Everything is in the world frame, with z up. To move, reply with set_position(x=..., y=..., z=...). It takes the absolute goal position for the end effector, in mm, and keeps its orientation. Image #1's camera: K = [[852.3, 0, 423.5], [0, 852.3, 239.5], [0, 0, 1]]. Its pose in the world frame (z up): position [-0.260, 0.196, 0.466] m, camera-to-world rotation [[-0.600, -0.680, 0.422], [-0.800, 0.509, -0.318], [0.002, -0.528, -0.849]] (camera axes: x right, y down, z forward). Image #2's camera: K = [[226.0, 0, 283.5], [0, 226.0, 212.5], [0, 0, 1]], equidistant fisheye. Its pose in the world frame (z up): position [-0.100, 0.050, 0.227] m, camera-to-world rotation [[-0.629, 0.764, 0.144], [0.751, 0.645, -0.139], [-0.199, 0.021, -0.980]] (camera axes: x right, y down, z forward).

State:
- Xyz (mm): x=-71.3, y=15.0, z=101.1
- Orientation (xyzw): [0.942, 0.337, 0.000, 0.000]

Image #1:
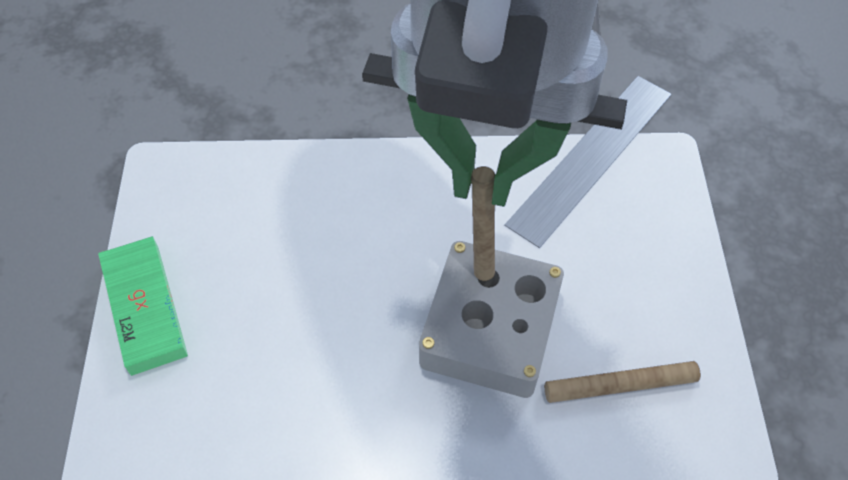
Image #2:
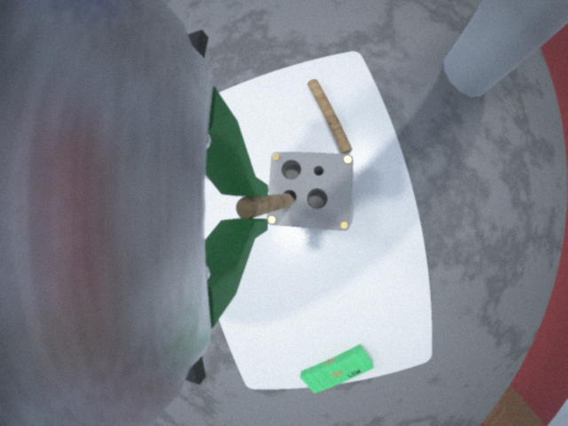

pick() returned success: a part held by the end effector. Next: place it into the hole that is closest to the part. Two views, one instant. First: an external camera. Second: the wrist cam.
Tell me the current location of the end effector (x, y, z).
x=-71.3, y=15.0, z=101.1

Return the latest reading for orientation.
[0.942, 0.337, 0.000, 0.000]

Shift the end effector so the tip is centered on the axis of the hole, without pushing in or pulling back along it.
set_position(x=-75.5, y=15.0, z=101.1)
